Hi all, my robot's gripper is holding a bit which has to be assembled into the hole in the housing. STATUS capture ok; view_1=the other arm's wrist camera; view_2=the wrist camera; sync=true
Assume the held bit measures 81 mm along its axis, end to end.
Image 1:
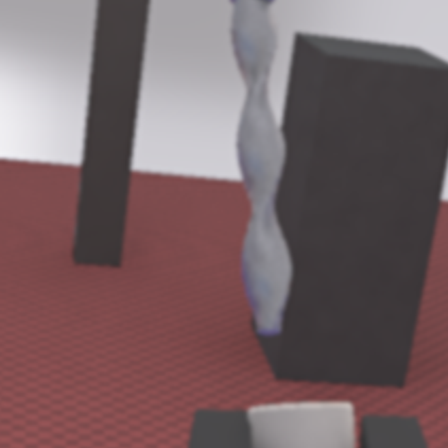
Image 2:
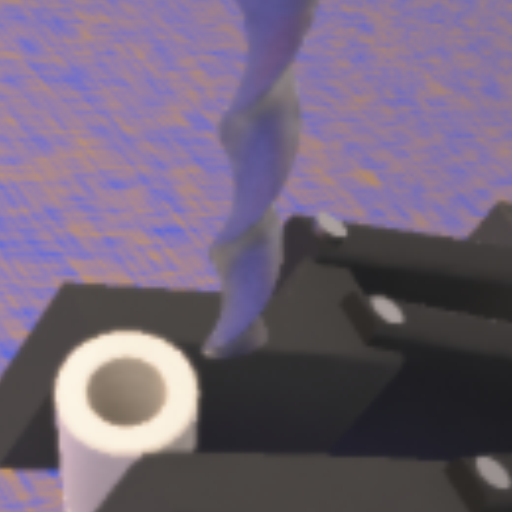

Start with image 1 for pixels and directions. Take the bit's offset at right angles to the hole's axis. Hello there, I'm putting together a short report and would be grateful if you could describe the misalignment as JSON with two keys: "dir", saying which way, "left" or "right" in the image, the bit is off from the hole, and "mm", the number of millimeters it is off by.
{"dir": "left", "mm": 3.5}
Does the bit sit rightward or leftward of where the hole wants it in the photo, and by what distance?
Leftward, 3.5 mm
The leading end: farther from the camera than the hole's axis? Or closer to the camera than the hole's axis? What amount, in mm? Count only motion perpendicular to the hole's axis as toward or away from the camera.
9.3 mm closer
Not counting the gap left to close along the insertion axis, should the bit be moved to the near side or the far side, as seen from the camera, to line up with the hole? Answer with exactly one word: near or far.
far
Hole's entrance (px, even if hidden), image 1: (300, 406)
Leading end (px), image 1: (269, 331)
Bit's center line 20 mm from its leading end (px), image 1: (261, 179)
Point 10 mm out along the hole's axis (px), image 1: (296, 332)
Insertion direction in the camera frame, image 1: [0.05, 0.99, -0.16]
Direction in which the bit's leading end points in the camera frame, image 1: [0.05, 0.99, -0.16]
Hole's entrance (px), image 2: (126, 389)
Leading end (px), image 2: (234, 343)
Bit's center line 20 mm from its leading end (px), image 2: (249, 211)
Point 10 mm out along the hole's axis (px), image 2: (126, 334)
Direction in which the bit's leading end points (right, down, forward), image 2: [0.00, 0.59, 0.81]
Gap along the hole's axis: 9.3 mm
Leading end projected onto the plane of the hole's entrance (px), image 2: (228, 393)
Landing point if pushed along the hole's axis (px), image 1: (272, 404)
